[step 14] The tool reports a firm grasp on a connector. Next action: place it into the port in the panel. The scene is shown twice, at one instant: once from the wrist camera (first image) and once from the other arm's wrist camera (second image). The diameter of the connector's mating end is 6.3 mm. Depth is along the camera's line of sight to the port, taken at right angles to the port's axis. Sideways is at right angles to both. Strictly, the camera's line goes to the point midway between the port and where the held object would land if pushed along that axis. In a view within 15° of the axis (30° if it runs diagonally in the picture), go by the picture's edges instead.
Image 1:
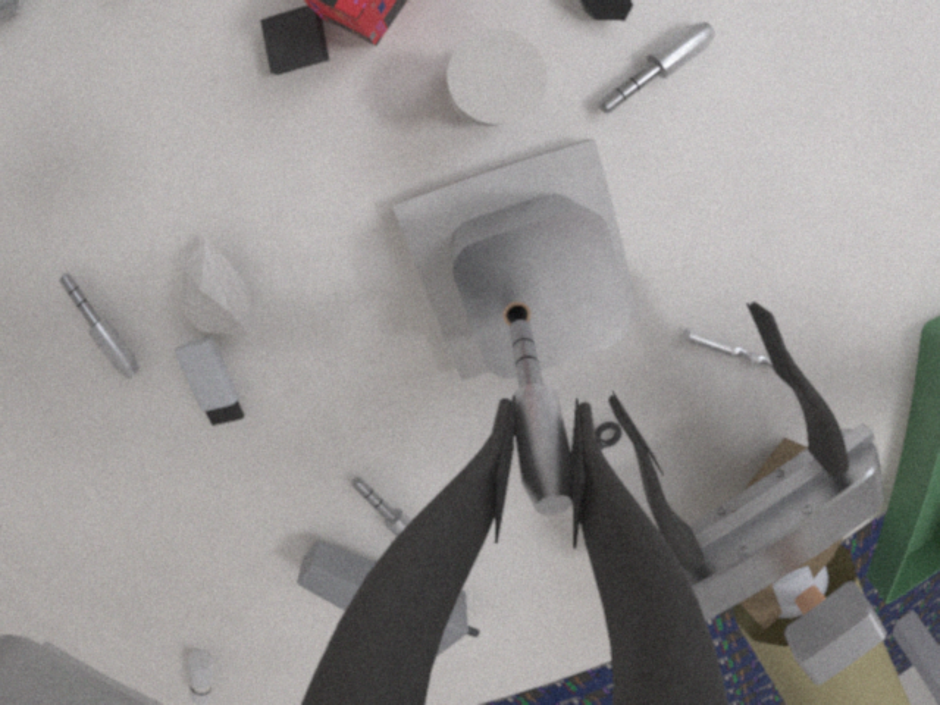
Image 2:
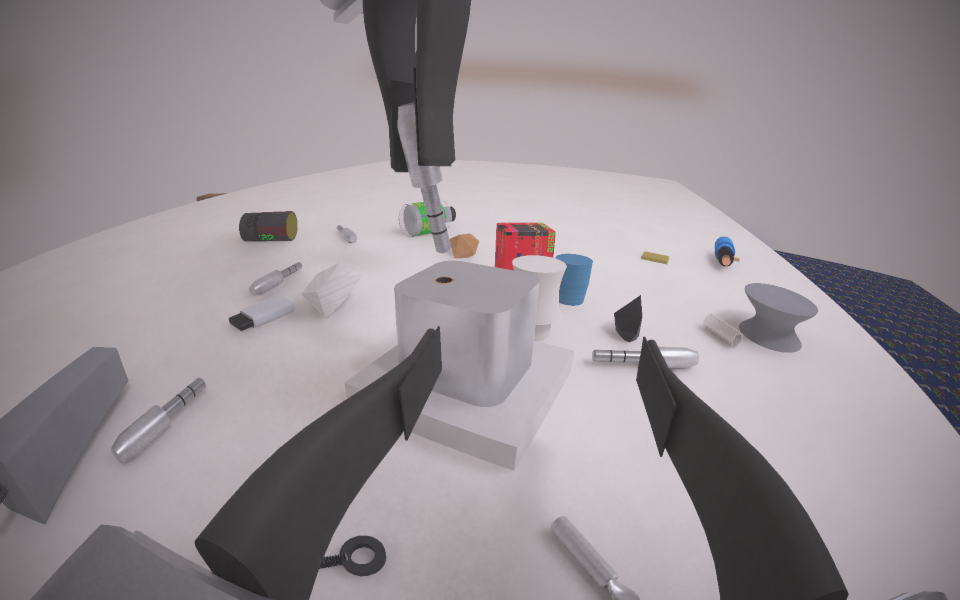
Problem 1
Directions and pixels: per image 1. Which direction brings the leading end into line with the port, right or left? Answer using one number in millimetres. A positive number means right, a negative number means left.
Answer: 0.6

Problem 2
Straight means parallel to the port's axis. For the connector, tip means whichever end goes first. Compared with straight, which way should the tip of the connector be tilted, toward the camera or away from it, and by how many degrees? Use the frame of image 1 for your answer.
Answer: Away from the camera, 15°

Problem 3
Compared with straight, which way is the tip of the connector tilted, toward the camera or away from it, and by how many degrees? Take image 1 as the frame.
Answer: Toward the camera, 15°

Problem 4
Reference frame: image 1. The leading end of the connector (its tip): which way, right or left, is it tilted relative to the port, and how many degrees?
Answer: Right, 6°

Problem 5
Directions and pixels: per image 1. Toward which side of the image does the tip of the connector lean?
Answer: Right

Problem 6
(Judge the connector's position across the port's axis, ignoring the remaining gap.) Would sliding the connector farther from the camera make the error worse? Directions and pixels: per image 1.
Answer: No

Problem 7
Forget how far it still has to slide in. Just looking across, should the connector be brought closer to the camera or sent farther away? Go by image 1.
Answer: farther away
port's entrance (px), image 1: [517, 314]
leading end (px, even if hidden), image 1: [519, 326]
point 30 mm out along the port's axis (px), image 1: [533, 354]
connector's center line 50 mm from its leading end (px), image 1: [546, 465]
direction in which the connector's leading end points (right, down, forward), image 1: [-0.05, -0.65, 0.76]
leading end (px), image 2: [444, 250]
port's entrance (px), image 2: [444, 280]
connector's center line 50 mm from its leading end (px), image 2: [415, 132]
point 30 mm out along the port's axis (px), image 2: [444, 209]
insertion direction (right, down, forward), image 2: [-0.03, 0.92, 0.39]
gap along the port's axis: 12.4 mm
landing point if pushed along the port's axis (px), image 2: [444, 279]
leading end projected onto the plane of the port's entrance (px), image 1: [514, 312]
